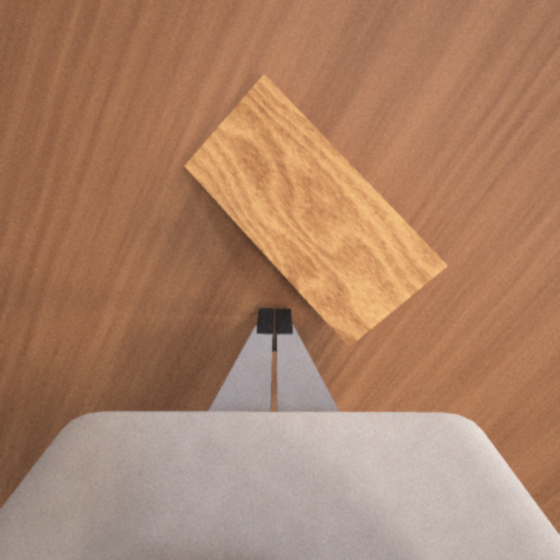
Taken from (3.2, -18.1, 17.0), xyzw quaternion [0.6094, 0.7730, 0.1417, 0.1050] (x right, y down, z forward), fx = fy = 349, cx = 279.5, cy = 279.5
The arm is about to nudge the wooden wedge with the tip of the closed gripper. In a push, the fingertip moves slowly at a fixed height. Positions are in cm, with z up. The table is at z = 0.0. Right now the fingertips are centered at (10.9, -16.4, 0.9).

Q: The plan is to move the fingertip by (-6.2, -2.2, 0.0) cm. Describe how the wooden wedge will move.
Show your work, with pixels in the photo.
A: The push goes from (274, 316) to (258, 184).
In the photo, it goes mostly up.
The center of mass is at (328, 233).
The push's line passes left of the center of mass.
Pushing up, left of the center of mass, turns it clockwise.
Answer: It slides, and turns clockwise by about 25° (seen from above).
